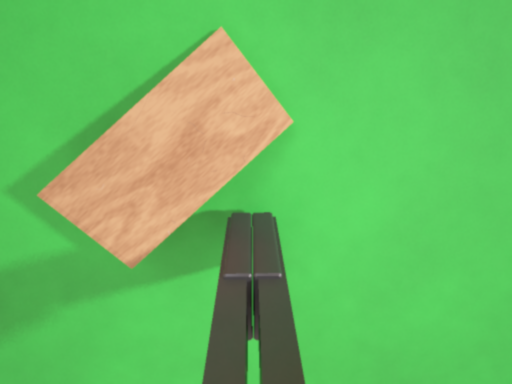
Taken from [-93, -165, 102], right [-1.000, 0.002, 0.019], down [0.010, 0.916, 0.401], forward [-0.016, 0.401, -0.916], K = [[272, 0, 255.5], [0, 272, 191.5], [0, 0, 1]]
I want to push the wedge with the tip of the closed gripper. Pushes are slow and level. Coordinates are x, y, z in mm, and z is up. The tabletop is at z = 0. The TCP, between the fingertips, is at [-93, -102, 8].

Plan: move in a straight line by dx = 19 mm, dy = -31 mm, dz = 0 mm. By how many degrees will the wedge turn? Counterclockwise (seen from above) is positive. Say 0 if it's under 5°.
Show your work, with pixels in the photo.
The push goes from [252, 239] to [199, 168].
In the photo, it goes mostly up.
The center of mass is at [158, 169].
The push's line passes right of the center of mass.
Pushing up, right of the center of mass, turns it counterclockwise.
Answer: 31
